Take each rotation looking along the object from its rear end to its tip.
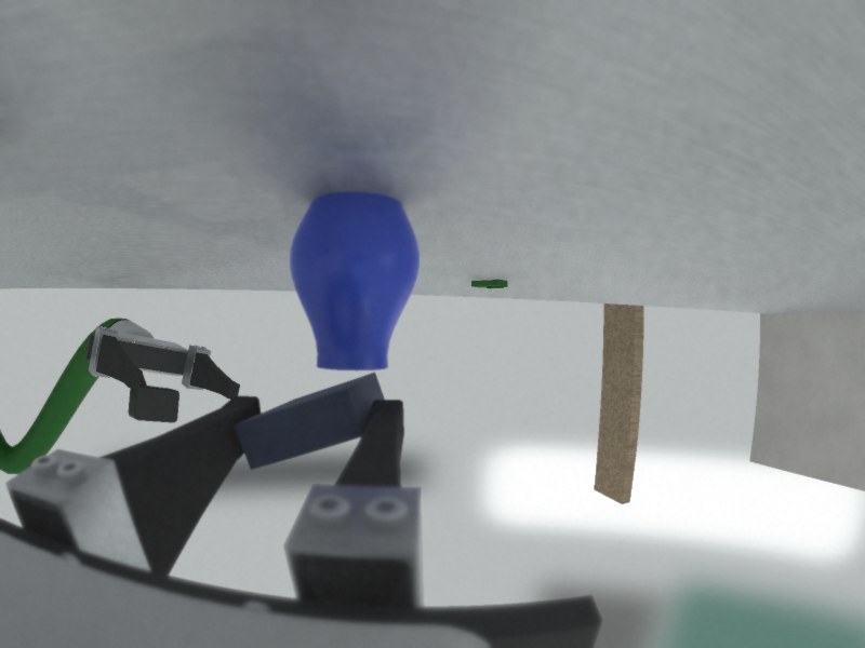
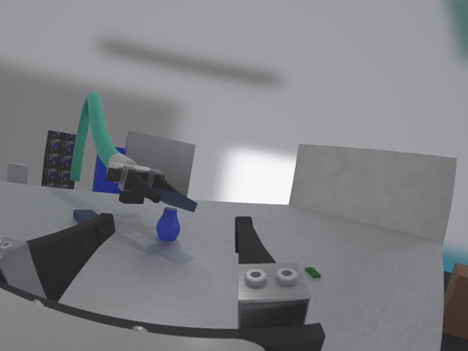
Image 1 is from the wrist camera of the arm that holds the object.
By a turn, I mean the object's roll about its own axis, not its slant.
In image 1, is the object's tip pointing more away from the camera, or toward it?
Away

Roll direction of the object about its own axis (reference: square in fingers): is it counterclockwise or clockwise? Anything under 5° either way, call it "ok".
Counterclockwise

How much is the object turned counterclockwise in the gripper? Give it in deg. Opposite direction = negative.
19
